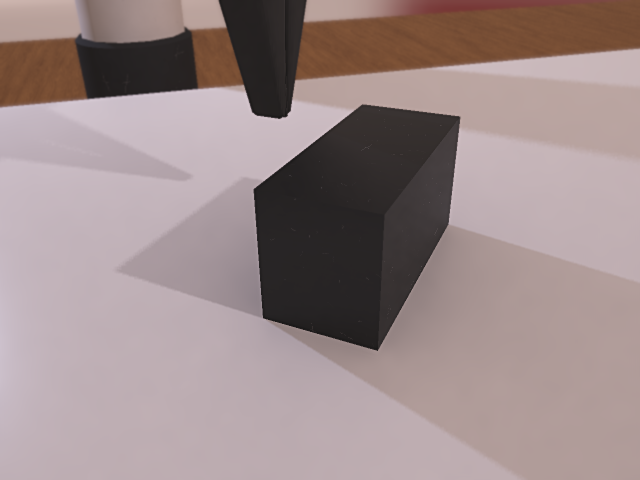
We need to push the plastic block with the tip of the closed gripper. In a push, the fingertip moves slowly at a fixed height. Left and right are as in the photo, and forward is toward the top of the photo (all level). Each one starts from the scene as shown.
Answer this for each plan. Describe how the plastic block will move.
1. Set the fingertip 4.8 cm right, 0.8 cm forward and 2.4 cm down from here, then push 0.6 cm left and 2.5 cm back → It slides along with almost no turn.
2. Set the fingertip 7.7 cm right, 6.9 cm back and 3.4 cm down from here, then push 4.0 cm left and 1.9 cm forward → It slides along with almost no turn.
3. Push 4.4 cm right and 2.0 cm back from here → It slides, and turns clockwise by about 20° (seen from above).
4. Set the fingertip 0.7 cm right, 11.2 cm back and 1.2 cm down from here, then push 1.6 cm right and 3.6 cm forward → It slides along with almost no turn.
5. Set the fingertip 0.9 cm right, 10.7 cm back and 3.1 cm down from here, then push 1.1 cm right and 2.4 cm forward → It slides along with almost no turn.
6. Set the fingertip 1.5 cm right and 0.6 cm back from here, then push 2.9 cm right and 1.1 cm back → It slides, and turns clockwise by about 20° (seen from above).
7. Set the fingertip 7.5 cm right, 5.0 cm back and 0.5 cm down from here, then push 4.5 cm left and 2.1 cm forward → It slides, and turns counterclockwise by about 45° (seen from above).
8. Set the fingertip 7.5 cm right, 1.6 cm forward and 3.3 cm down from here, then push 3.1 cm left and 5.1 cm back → It slides along with almost no turn.
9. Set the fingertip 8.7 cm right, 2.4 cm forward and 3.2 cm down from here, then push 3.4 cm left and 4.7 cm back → It slides along with almost no turn.
